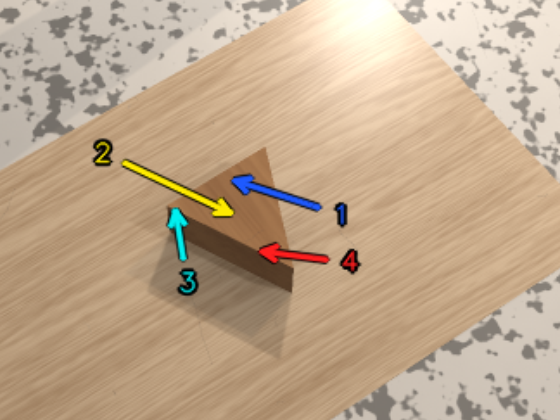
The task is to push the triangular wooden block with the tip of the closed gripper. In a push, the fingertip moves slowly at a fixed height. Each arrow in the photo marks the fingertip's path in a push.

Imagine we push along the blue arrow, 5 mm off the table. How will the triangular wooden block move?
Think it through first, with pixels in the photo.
The push goes from [317, 207] to [235, 180].
In the photo, it goes mostly left.
The center of mass is at [241, 219]. Projected to the push's height, it's at [242, 227].
The push's line passes above the center of mass.
Pushing left, above the center of mass, turns it counterclockwise.
Answer: It slides, and turns counterclockwise by about 40° (seen from above).
